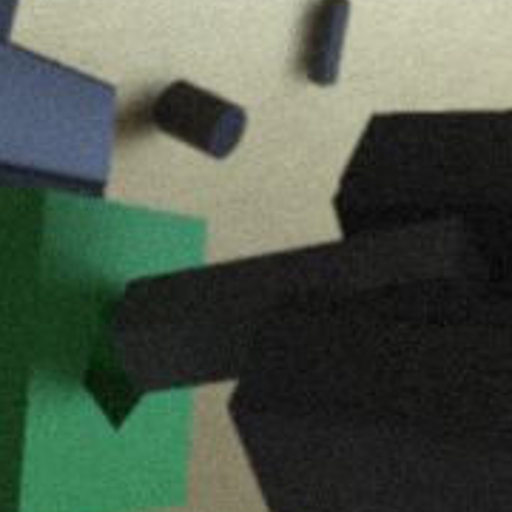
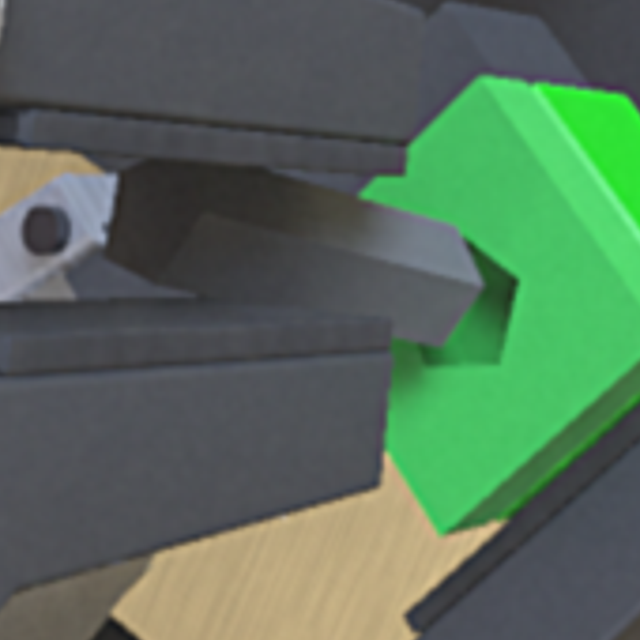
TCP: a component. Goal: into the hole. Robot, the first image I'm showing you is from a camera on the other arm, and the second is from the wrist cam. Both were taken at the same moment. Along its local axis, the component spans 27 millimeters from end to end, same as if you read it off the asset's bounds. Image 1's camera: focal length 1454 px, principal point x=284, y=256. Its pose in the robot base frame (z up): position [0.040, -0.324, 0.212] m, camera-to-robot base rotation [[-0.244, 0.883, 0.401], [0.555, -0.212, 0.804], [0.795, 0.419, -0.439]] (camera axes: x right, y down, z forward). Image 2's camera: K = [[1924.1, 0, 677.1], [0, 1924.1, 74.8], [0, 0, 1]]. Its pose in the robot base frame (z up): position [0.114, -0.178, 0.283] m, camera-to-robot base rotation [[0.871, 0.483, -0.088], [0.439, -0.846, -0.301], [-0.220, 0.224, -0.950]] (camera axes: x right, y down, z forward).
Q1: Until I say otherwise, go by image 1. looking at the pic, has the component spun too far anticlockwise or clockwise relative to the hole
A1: clockwise

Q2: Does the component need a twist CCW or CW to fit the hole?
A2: It needs a 21° twist CCW.

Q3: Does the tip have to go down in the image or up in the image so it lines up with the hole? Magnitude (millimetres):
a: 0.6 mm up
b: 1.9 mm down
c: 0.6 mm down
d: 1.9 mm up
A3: b

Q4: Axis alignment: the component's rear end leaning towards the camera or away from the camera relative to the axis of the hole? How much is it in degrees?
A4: Away, 1°
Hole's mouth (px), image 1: x=121, y=361
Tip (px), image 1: x=141, y=338
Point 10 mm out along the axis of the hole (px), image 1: x=235, y=372
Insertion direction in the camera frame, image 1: [-0.90, -0.05, 0.44]
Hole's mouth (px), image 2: x=460, y=305
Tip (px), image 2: x=434, y=286
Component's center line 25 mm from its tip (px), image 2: x=175, y=220
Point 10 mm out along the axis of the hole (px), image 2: x=380, y=310
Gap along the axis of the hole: 1.6 mm
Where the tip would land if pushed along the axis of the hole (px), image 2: x=446, y=285
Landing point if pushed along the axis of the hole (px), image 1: x=123, y=336

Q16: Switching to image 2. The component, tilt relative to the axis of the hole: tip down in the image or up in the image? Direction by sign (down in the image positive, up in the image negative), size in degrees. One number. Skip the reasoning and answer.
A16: 11

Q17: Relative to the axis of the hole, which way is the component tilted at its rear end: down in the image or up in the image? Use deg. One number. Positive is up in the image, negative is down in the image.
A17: 11
